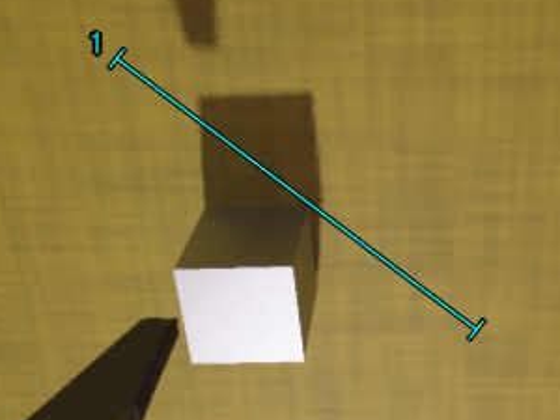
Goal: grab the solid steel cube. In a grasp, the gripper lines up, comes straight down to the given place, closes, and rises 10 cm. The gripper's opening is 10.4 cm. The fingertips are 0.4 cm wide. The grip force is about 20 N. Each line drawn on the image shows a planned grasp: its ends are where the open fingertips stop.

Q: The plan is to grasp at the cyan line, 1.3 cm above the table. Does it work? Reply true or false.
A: false
